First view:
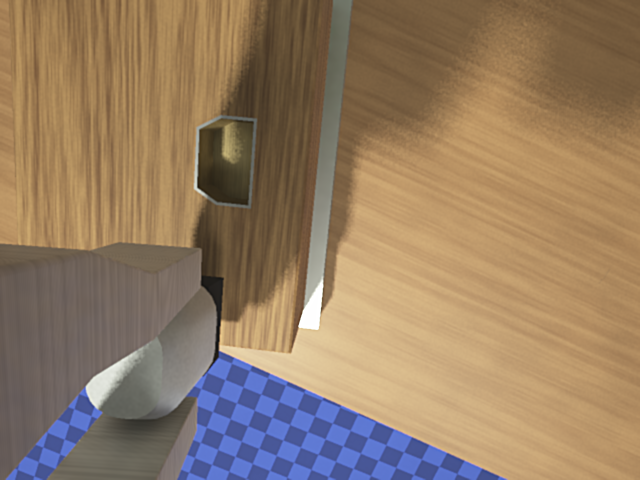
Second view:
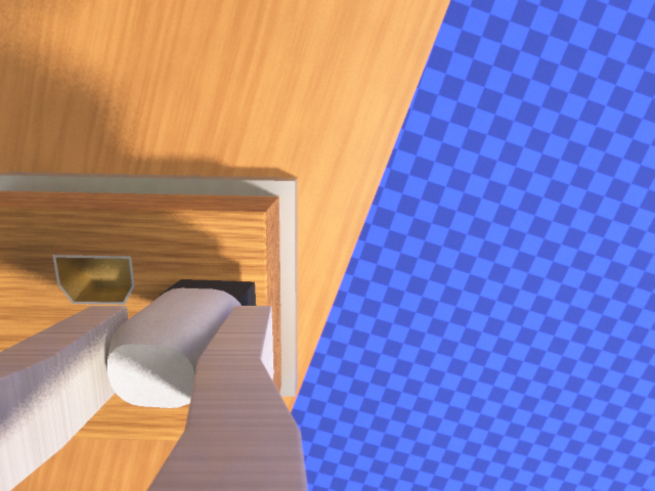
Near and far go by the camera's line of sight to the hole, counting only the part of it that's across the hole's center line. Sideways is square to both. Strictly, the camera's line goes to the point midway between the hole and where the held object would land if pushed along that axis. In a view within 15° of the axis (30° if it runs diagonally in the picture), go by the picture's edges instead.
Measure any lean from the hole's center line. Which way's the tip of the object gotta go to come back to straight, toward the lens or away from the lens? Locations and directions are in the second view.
Away
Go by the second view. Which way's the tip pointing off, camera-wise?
Toward the camera.
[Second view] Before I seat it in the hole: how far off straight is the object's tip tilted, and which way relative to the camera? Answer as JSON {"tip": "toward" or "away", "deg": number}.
{"tip": "toward", "deg": 4.6}
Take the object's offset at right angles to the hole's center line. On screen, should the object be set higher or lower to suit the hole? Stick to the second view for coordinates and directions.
higher
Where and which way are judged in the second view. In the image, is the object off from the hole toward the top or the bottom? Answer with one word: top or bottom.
bottom
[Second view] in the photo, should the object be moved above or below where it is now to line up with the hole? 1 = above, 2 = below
1
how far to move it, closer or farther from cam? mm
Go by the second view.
farther, 29 mm
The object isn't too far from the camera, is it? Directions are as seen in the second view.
No, it isn't.
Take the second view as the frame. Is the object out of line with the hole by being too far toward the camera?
Yes
